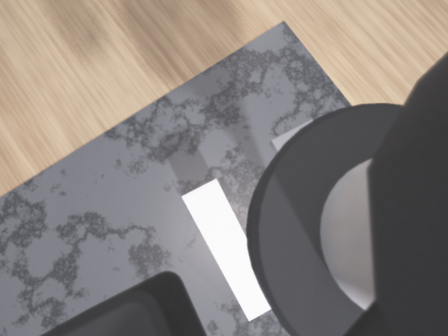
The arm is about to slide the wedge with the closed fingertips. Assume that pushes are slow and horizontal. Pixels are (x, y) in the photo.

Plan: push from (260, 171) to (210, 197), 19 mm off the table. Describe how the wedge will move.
It slides, and turns counterclockwise by about 15° (seen from above).
